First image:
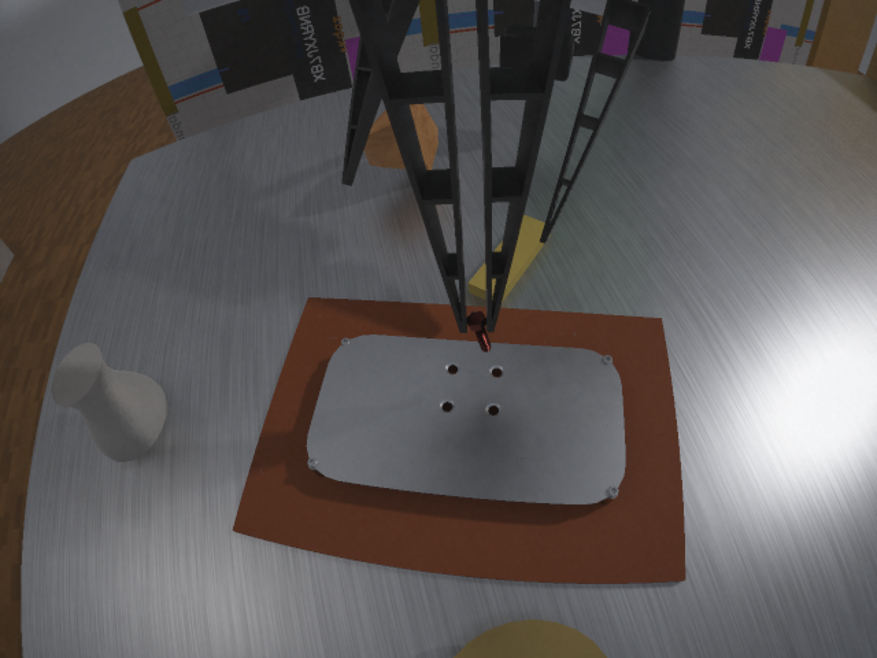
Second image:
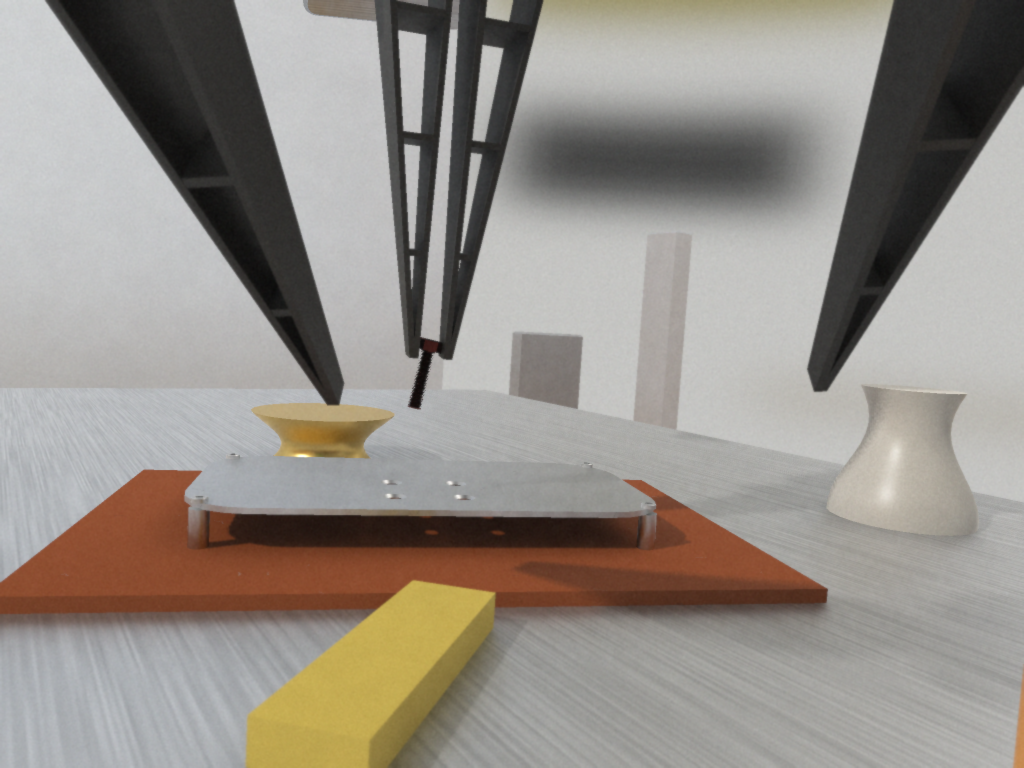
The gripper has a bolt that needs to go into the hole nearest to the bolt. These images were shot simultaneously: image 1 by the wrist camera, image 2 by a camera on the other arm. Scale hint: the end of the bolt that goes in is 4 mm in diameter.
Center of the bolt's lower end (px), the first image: (486, 347)
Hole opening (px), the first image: (496, 371)
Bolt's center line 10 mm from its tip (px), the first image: (480, 332)
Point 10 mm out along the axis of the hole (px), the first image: (497, 358)
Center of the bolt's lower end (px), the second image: (414, 408)
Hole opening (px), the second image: (394, 496)
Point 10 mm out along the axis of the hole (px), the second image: (396, 459)
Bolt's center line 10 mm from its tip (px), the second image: (422, 372)
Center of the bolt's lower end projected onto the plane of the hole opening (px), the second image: (409, 493)
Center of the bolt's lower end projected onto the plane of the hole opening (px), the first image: (486, 378)
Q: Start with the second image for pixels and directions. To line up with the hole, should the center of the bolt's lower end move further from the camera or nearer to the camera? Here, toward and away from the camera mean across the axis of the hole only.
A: Nearer
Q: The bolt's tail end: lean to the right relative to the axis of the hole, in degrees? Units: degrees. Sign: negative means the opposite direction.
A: +11
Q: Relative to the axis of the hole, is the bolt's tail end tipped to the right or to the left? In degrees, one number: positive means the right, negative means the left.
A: +11
